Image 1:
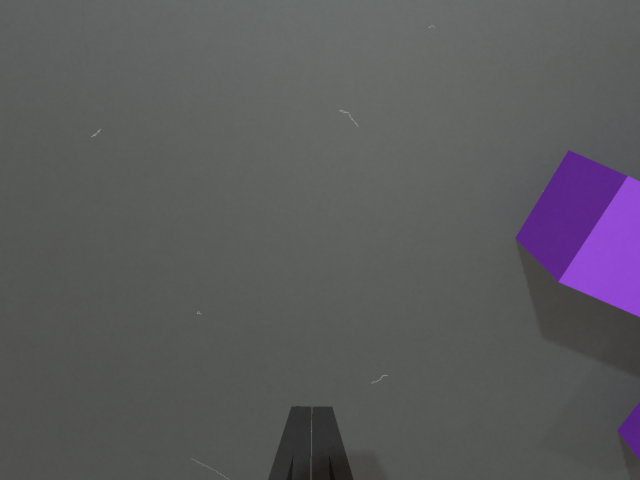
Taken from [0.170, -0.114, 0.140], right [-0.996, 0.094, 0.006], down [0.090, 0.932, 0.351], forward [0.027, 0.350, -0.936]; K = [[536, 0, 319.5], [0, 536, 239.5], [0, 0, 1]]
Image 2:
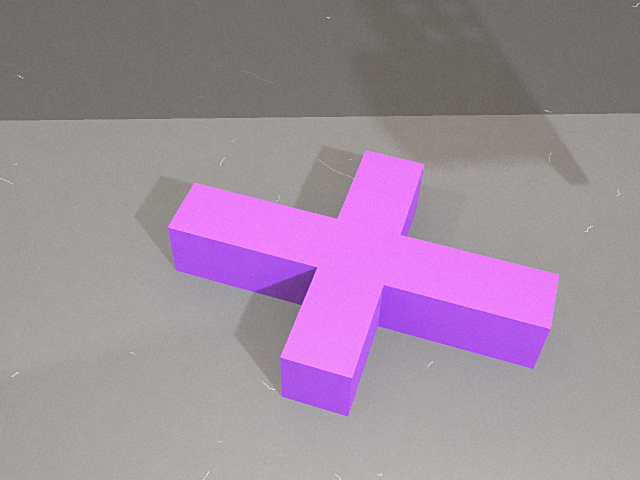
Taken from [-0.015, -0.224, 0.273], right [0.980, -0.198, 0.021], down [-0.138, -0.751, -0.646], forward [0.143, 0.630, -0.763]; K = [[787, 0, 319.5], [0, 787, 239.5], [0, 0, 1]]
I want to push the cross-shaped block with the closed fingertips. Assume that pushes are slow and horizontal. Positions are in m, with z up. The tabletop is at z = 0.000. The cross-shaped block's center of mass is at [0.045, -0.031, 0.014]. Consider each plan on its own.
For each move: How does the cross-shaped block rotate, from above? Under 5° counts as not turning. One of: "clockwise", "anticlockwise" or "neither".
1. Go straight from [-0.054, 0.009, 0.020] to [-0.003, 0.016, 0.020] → clockwise
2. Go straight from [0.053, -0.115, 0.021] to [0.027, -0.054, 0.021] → clockwise
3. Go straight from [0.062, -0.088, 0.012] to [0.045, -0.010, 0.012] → anticlockwise
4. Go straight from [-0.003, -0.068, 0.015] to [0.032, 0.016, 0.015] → clockwise
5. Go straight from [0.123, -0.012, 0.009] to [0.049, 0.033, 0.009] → anticlockwise
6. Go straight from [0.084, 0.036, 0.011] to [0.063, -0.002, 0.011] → neither
